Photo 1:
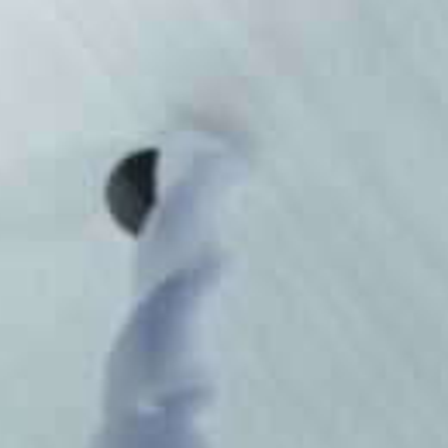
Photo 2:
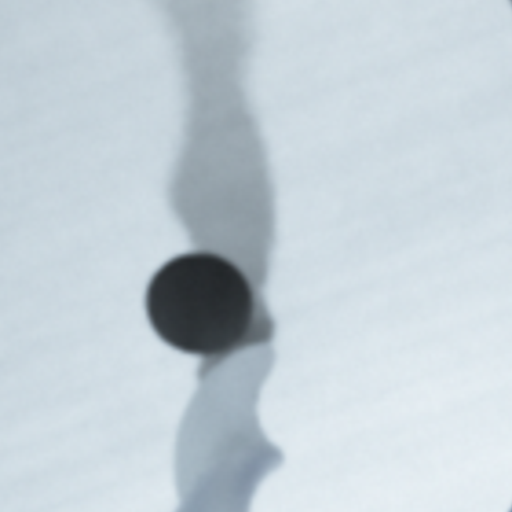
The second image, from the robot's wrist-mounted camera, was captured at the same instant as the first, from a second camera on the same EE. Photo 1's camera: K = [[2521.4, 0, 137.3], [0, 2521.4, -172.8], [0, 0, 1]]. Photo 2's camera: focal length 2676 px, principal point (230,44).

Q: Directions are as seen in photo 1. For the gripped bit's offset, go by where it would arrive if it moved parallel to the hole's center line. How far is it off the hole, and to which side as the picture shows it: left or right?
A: 3.6 mm to the right
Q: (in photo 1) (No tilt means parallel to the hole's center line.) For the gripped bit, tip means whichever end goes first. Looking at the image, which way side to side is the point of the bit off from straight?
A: Right
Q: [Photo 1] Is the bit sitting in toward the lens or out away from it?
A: in
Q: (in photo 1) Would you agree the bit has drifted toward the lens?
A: Yes
